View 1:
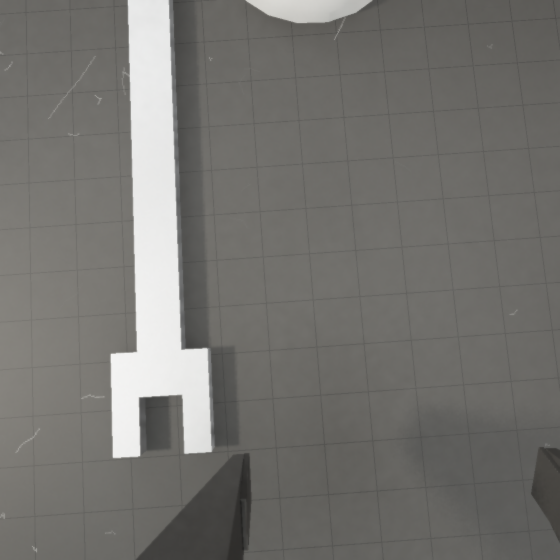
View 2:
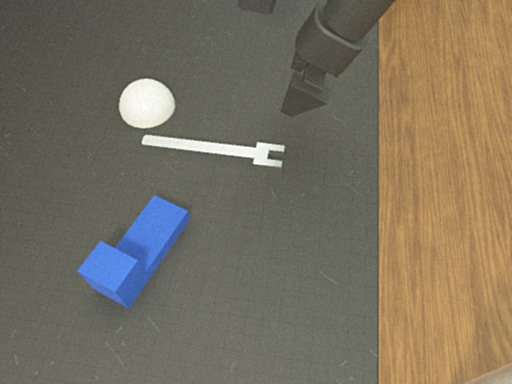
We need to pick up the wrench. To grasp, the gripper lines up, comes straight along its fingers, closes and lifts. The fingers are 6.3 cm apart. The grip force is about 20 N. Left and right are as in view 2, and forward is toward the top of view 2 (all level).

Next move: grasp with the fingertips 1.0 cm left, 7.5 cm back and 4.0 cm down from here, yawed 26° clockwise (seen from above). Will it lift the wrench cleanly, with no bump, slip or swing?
No.
